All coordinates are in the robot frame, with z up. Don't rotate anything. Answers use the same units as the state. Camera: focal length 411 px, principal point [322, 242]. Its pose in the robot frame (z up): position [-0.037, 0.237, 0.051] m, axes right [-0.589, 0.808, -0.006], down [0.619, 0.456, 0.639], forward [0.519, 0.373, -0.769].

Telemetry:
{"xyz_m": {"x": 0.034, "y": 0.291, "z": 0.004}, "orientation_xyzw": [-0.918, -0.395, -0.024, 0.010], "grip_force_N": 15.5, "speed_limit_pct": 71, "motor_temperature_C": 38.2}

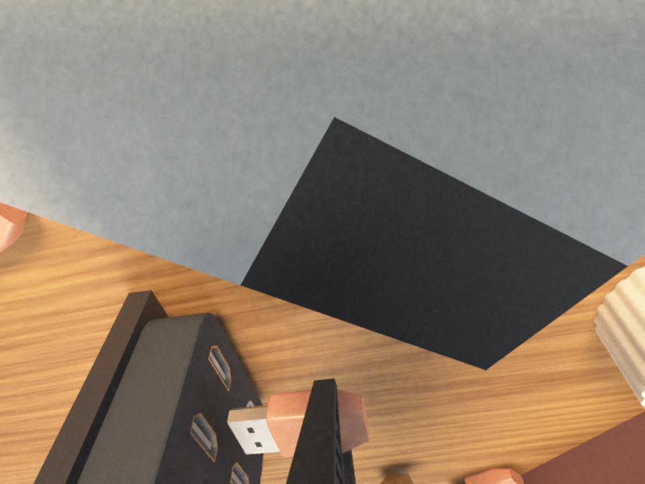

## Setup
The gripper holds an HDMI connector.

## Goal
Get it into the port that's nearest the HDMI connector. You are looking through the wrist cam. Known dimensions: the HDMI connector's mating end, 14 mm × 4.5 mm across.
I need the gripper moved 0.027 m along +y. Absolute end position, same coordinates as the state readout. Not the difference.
{"x": 0.034, "y": 0.318, "z": 0.004}
